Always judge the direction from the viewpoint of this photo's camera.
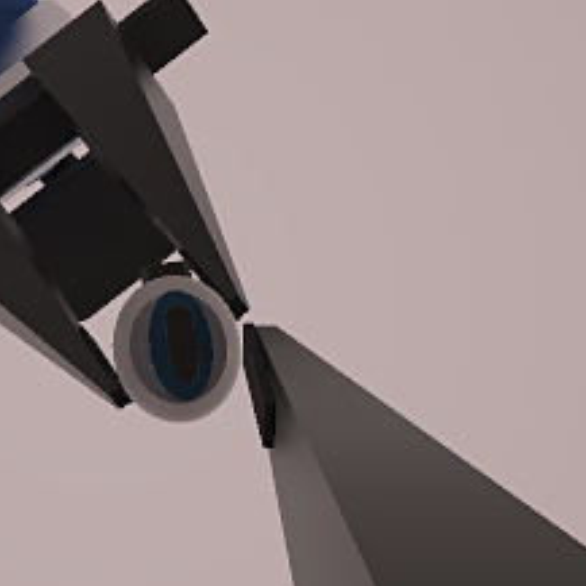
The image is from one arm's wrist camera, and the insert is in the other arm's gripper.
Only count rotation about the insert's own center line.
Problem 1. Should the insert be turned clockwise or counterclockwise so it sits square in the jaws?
Counterclockwise
